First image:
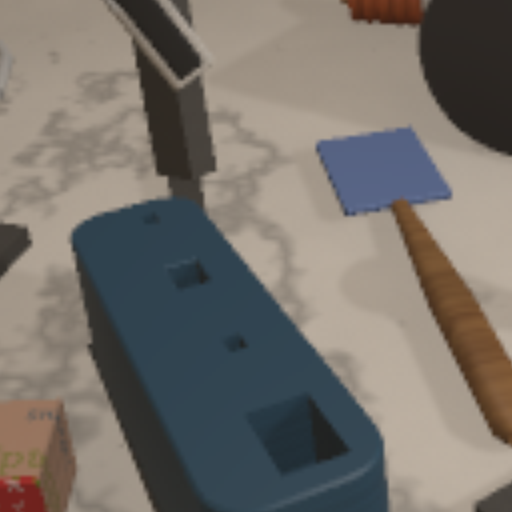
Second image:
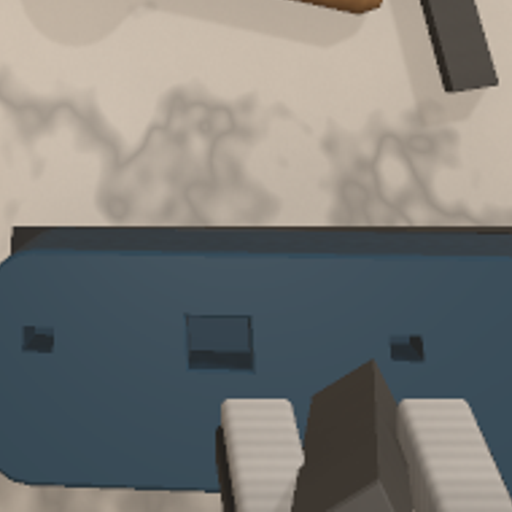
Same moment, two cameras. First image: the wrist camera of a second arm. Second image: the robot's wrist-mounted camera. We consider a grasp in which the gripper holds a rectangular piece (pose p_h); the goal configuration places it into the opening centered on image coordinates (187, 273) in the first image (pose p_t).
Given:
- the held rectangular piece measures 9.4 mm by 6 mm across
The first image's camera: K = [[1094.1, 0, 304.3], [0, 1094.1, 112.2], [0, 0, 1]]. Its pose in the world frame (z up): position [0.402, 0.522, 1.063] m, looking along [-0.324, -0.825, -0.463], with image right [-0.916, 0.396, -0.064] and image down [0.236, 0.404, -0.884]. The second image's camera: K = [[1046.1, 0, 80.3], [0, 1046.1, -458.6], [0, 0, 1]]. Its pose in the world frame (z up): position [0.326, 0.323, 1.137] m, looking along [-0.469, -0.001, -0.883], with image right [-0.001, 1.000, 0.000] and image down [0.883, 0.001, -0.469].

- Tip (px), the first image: (186, 173)
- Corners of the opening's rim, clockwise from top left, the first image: (165, 267), (195, 258), (210, 279), (179, 289)
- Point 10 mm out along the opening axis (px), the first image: (180, 229)
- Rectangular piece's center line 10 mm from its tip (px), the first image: (177, 119)
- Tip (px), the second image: (355, 403)
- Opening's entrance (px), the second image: (219, 343)
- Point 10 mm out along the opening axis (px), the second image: (219, 357)
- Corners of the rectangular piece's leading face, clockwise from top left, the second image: (312, 395), (373, 357), (400, 410), (338, 449)
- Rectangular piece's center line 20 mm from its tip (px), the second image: (354, 443)
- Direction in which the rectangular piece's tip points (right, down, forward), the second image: [0.23, 0.47, 0.85]
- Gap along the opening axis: 29.4 mm
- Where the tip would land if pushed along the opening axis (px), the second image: (333, 354)
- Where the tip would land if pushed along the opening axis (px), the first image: (210, 315)
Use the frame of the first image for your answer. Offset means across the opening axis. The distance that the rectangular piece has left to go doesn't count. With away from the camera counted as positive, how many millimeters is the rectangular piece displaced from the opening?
-17.2 mm
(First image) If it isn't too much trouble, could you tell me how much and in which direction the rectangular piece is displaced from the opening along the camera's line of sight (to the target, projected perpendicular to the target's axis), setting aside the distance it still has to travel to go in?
17.2 mm toward the camera
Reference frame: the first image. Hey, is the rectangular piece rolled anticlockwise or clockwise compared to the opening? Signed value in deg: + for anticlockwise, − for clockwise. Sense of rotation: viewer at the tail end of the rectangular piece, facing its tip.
+27
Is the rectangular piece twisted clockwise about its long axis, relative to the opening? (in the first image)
No
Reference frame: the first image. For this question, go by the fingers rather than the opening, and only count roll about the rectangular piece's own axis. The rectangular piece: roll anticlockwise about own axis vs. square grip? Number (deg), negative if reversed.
+27
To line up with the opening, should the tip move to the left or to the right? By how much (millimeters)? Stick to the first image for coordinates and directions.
3.0 mm left
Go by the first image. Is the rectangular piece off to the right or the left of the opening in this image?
The right
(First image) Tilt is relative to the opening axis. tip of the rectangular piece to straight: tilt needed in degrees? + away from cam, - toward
+7°
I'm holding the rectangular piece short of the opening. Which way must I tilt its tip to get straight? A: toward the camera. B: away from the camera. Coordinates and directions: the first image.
B
